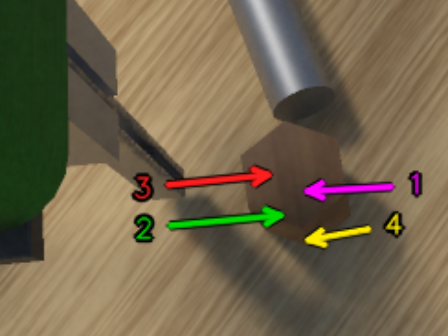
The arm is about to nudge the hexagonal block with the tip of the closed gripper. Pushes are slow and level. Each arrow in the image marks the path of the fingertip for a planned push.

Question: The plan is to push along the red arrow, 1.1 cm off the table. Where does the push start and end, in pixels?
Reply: From (168, 184) to (268, 175)

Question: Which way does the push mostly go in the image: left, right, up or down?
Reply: right

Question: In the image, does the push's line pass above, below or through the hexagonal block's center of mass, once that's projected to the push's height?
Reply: Above it

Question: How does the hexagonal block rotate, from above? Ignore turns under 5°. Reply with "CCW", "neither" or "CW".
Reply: CW
